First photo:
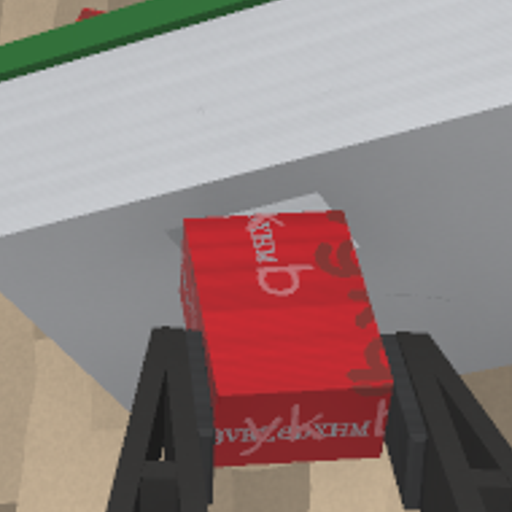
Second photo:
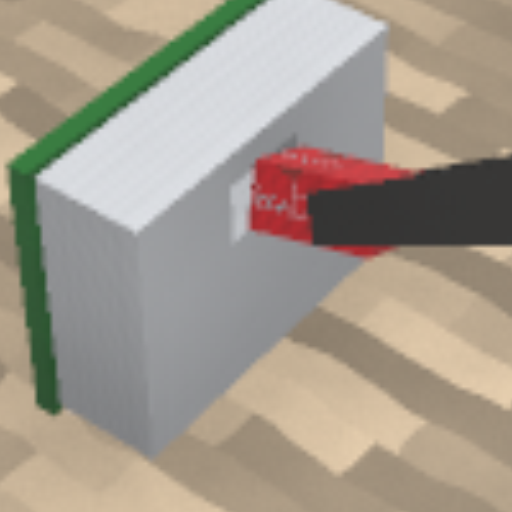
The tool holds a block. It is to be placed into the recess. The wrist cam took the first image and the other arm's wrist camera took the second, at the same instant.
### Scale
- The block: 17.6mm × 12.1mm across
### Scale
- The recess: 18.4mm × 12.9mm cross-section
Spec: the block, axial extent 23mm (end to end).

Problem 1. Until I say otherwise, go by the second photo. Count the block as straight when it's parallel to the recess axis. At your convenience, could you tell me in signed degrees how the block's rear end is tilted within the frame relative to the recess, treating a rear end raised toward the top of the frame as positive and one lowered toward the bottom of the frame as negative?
+12°
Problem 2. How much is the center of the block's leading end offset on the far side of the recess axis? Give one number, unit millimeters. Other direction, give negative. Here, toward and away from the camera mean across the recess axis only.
-0.9
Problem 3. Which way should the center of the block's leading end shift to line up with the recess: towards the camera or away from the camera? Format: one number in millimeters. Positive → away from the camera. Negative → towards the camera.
0.9
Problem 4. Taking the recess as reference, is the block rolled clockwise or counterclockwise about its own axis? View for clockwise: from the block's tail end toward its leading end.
clockwise
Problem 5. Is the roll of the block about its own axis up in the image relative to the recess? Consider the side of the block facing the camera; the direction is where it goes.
yes
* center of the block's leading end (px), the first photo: (259, 250)
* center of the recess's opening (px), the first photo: (262, 239)
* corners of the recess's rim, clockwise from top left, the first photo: (164, 231), (317, 192), (360, 247), (210, 282)
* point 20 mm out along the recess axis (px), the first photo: (276, 407)
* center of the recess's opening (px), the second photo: (265, 187)
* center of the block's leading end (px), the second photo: (275, 186)
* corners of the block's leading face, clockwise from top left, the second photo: (254, 158), (303, 145), (294, 212), (246, 228)
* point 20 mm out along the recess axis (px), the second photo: (359, 235)
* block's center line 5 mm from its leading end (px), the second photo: (301, 192)
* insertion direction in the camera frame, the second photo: [-0.82, -0.41, 0.40]
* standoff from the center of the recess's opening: 2.1 mm
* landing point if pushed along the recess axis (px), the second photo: (265, 181)
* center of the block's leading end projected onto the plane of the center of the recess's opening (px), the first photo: (258, 234)
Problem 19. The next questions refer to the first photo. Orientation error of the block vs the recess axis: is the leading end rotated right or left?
left
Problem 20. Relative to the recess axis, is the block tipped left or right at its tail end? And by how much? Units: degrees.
right, 7 degrees
